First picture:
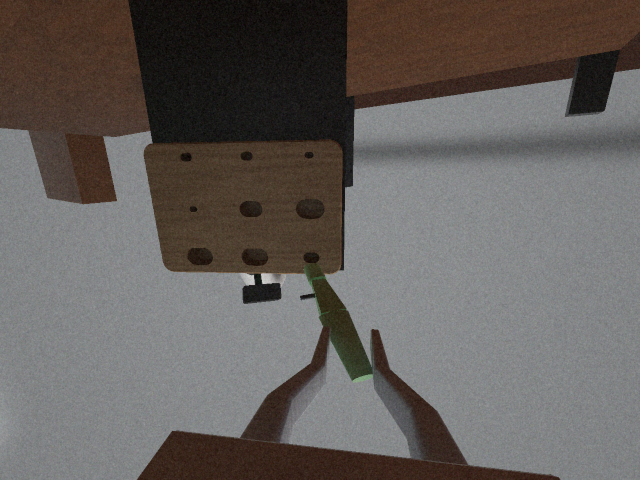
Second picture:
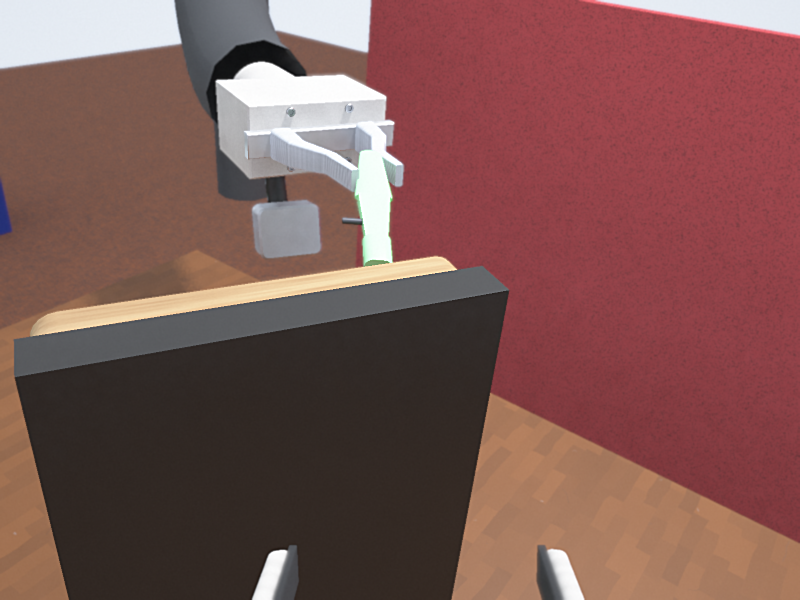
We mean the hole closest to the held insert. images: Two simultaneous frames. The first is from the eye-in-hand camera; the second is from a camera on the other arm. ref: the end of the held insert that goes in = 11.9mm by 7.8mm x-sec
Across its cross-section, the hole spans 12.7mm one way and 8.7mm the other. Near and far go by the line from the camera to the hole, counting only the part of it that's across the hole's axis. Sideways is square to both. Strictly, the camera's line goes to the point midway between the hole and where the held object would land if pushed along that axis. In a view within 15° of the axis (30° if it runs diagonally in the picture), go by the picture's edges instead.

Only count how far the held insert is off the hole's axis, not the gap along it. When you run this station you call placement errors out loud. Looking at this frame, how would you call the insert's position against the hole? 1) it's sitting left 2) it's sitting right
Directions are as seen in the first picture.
2
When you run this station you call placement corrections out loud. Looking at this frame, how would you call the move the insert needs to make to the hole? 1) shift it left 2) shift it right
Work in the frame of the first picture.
1
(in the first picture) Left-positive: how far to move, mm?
2.4 mm
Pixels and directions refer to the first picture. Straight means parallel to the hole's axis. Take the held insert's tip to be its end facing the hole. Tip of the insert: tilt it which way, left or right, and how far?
22° to the right
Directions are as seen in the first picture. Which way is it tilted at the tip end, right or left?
left
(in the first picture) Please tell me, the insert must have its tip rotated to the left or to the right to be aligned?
To the right.
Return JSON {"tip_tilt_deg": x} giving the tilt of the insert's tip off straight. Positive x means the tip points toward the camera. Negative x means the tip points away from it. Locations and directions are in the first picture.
{"tip_tilt_deg": 6}
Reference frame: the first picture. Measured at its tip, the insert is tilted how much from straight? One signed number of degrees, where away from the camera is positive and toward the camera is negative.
-6°
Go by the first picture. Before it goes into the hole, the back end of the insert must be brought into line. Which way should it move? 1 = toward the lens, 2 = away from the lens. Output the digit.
1
